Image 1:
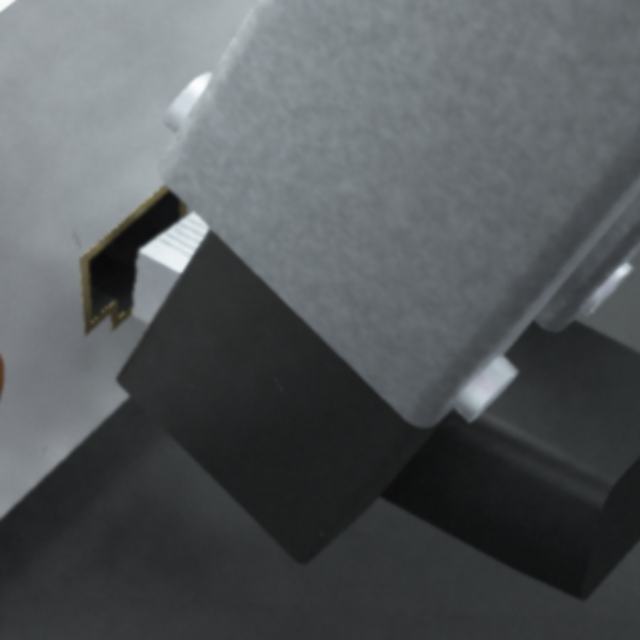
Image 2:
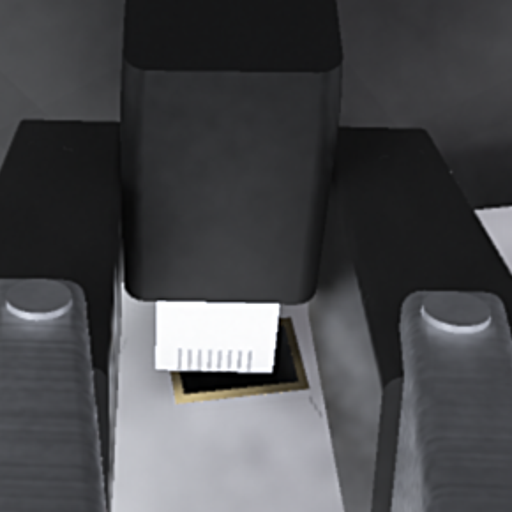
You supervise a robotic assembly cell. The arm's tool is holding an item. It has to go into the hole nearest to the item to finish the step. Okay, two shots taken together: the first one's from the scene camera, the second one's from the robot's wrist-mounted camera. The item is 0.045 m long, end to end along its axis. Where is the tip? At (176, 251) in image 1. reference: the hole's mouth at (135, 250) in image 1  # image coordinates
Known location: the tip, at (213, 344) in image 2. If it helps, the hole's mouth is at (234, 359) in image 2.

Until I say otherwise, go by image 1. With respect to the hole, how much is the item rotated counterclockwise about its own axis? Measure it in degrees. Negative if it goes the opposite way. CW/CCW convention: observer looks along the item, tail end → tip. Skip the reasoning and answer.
-9
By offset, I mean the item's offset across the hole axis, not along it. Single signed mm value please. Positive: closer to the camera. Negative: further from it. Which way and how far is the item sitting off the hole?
-1.8
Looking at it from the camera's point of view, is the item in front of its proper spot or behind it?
behind
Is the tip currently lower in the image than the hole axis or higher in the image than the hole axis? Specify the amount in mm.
1.5 mm higher
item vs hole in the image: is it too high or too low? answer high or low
high
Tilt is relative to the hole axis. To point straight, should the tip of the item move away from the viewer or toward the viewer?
away
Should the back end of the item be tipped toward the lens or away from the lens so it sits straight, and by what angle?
Toward the lens, 2°
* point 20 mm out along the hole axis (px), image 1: (332, 351)
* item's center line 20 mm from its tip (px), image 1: (374, 354)
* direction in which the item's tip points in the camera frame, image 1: [-0.85, -0.41, 0.34]
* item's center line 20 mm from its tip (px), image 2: (220, 219)
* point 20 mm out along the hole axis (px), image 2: (247, 241)
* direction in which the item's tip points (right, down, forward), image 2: [0.04, 0.73, 0.69]
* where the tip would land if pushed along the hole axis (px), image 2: (212, 358)
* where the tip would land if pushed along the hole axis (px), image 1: (152, 239)
